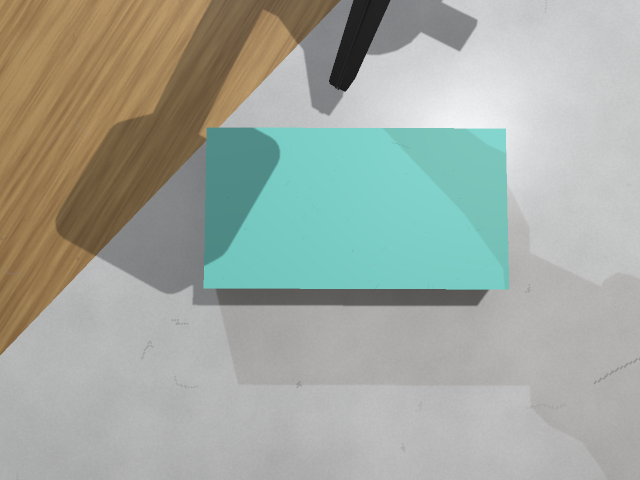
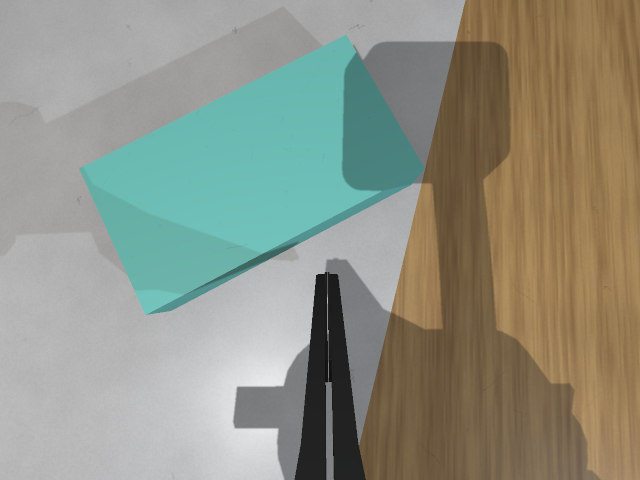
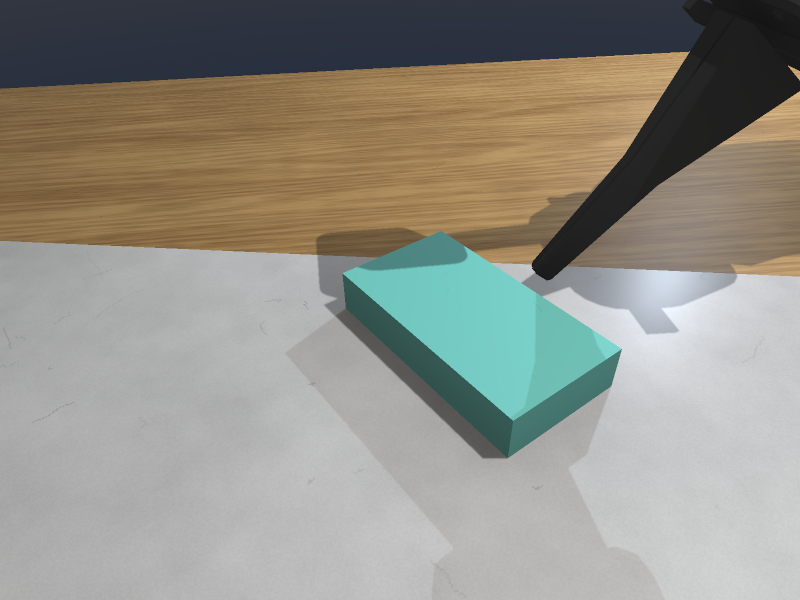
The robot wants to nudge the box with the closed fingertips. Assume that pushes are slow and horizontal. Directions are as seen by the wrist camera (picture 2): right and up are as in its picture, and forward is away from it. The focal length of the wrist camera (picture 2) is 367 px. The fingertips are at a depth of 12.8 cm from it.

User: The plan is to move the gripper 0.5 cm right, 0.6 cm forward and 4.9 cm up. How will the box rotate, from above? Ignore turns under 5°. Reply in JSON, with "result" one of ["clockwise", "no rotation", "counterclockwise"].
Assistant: {"result": "counterclockwise"}

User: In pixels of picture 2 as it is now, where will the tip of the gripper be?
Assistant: (341, 147)

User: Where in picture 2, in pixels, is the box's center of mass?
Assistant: (255, 177)

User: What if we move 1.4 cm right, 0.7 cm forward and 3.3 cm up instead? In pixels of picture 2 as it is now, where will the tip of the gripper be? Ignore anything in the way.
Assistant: (364, 190)

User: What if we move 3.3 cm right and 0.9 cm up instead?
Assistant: (422, 256)
